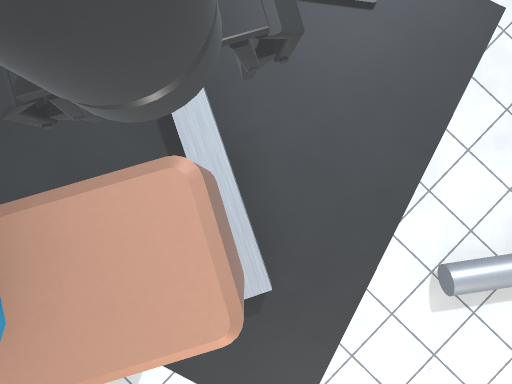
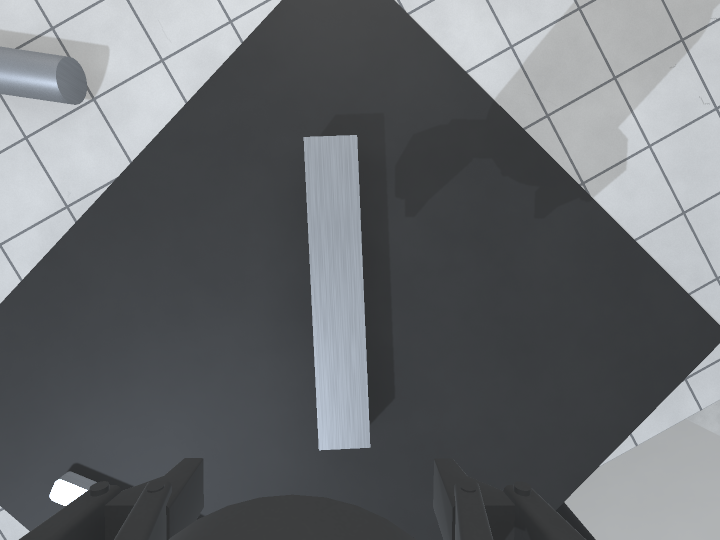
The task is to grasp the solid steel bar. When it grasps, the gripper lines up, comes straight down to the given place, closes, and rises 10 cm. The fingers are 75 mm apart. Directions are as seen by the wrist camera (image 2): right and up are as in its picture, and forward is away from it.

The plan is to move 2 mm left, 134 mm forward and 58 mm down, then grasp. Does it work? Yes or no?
No

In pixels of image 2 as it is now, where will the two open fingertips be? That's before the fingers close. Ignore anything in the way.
(280, 462) and (393, 462)

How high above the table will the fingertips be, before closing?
14 mm

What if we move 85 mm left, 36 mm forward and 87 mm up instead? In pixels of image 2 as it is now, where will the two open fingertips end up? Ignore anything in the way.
(34, 226) and (215, 229)
